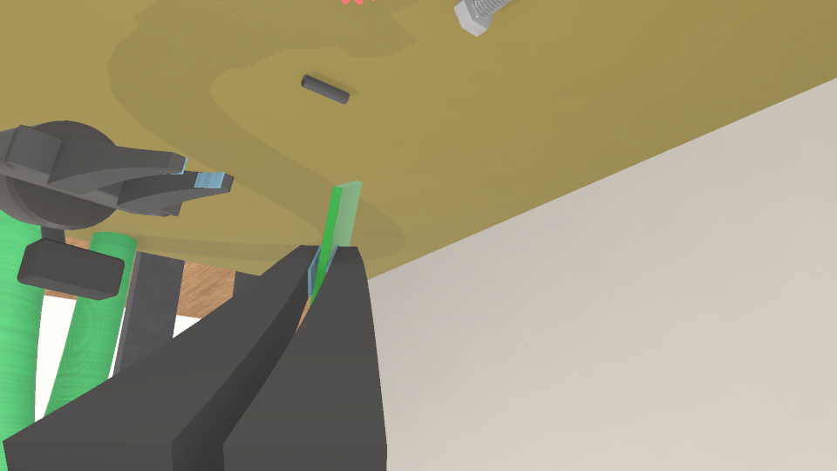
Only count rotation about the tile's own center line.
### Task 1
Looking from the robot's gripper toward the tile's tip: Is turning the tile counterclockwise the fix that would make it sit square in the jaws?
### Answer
yes
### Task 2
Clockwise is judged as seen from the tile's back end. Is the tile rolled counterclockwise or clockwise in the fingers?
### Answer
clockwise
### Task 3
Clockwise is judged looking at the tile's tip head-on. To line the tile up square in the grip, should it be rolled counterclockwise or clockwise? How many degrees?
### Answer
clockwise, 10°
